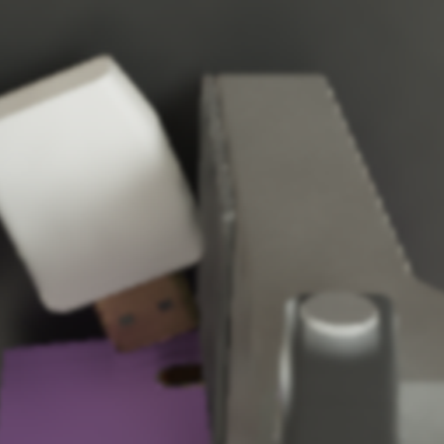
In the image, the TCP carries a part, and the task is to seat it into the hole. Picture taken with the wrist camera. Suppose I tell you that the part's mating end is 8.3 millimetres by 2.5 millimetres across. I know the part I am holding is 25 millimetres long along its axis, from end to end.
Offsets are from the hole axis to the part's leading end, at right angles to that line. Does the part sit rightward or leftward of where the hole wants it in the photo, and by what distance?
Leftward, 4.1 mm
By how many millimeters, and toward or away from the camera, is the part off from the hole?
3.5 mm away from the camera.
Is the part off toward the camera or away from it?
away
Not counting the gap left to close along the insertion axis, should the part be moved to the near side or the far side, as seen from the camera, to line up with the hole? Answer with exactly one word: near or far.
near
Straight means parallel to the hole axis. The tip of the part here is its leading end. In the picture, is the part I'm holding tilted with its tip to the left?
No
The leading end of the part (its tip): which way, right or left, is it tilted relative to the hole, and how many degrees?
Right, 17°
